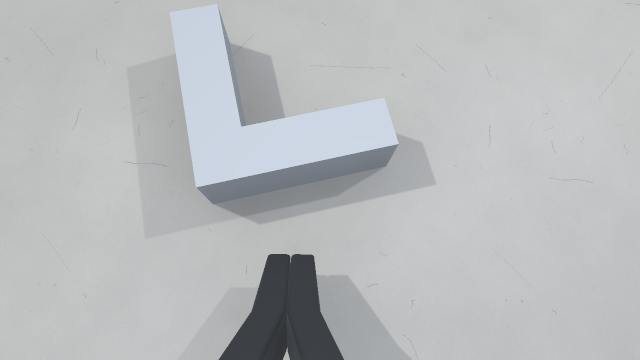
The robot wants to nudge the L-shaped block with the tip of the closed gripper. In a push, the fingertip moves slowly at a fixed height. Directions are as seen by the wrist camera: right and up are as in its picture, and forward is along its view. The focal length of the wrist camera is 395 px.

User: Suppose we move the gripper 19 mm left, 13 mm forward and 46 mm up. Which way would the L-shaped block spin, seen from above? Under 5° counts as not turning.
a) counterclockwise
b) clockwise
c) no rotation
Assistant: b
